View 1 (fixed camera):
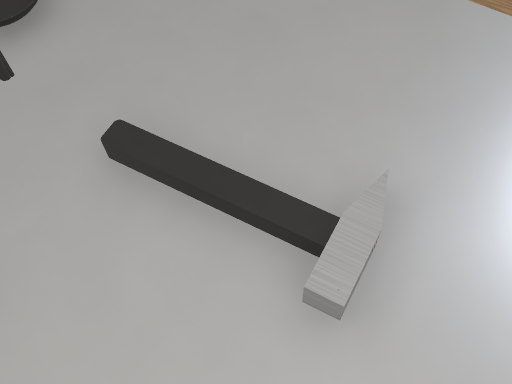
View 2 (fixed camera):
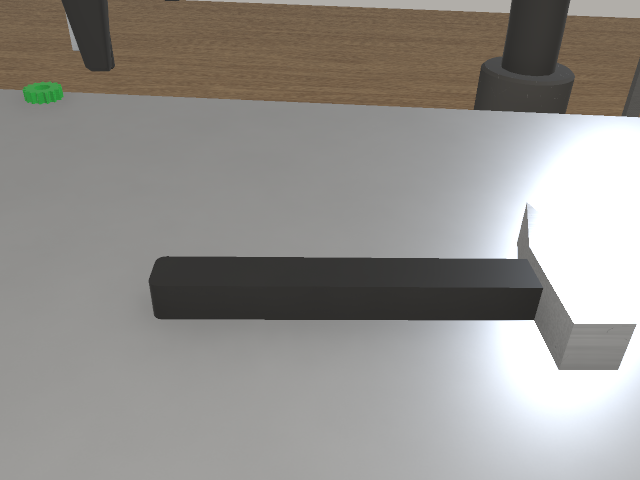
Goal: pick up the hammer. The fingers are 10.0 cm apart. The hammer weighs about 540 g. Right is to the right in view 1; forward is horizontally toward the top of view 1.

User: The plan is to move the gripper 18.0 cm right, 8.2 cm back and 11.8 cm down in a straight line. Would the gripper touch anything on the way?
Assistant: Yes.
